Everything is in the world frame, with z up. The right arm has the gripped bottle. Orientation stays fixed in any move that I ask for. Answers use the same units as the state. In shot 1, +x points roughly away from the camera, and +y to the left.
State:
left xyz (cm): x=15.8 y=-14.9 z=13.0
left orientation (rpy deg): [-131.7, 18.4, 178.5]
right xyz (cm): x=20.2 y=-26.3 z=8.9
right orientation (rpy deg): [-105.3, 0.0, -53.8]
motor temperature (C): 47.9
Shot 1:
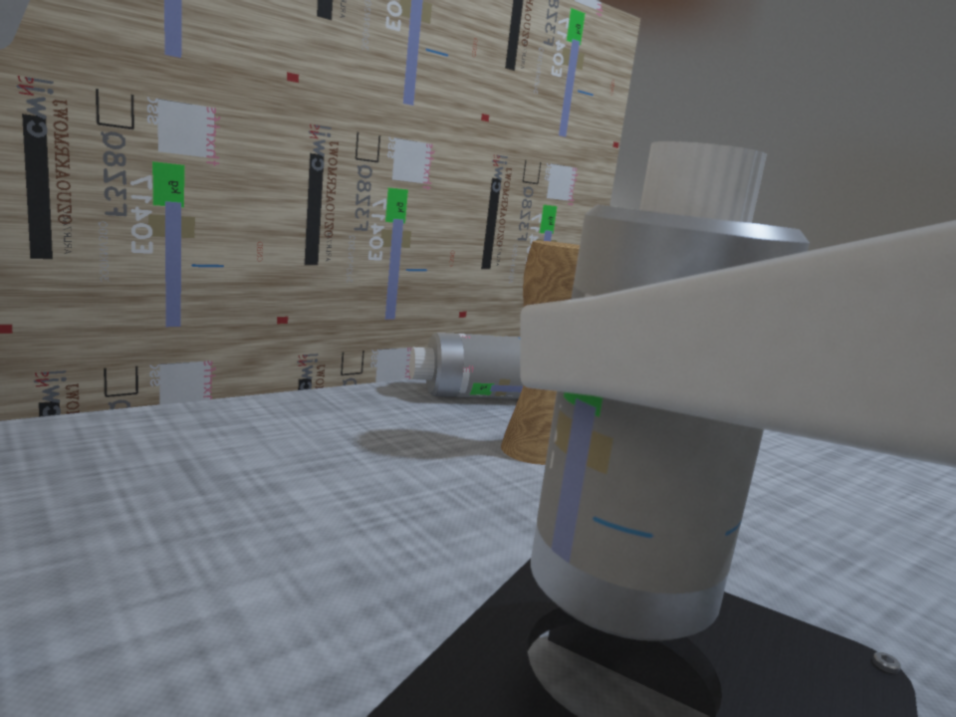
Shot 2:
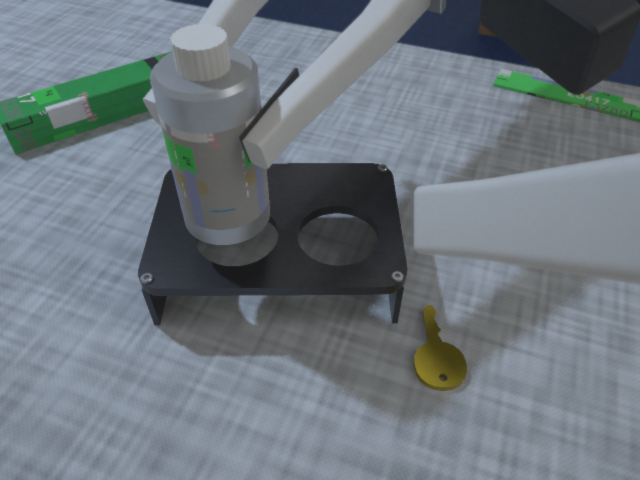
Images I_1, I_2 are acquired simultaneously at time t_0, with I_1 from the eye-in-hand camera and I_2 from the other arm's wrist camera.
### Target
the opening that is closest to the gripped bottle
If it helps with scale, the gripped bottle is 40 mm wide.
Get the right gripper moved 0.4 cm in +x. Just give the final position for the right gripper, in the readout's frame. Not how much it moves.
x=20.6 y=-26.3 z=8.9

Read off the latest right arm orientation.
[-105.3, 0.0, -53.8]

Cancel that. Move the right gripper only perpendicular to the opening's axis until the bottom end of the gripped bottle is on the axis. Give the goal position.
x=19.8 y=-26.6 z=8.9
